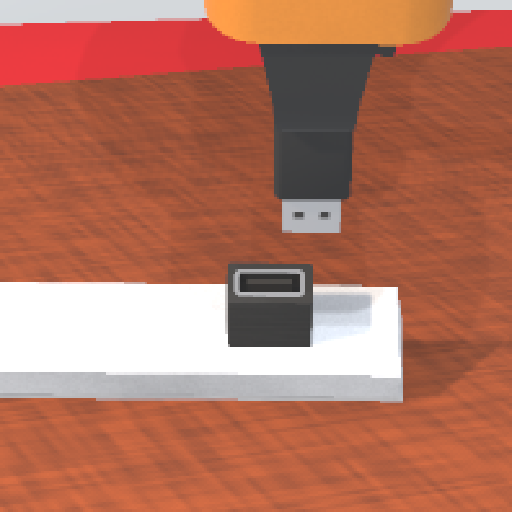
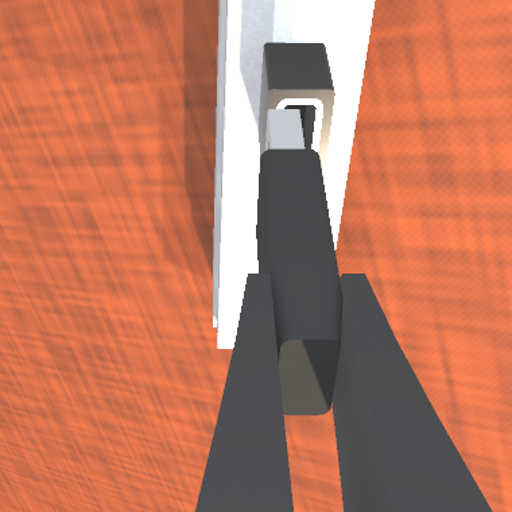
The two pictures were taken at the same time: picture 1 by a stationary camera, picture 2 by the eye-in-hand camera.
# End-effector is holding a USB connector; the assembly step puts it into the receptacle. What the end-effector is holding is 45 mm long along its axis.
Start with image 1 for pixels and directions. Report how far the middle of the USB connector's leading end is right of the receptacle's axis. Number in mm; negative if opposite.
8.4
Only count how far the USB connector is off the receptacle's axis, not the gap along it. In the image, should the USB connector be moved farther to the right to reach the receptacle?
No
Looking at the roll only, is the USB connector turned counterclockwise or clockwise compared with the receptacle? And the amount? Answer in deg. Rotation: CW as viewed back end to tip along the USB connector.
1 deg counterclockwise
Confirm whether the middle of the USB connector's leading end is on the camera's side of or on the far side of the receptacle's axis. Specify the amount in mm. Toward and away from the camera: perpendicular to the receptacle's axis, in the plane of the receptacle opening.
4.2 mm to the far side
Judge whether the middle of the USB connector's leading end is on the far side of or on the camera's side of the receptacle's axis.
Far side
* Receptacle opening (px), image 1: [269, 282]
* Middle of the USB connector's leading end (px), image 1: [311, 224]
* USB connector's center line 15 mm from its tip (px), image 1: [312, 177]
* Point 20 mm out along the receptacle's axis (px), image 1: [270, 222]
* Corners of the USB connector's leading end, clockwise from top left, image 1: [281, 215], [339, 216], [340, 233], [282, 232]
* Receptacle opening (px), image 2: [297, 139]
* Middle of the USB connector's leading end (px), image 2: [281, 144]
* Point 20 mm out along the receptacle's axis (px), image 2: [307, 214]
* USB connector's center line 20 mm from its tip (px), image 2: [290, 232]
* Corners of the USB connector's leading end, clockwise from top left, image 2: [267, 108], [299, 108], [293, 178], [263, 178]
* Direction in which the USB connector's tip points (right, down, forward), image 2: [0.00, -0.71, 0.70]
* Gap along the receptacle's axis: 14.5 mm
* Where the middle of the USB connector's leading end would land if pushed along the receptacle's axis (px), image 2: [275, 92]
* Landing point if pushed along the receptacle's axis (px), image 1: [309, 267]
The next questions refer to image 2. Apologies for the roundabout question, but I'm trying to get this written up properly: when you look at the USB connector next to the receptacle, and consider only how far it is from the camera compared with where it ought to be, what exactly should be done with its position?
Move it farther from the camera
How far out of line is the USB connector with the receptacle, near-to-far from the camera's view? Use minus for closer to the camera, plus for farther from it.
-9.0 mm
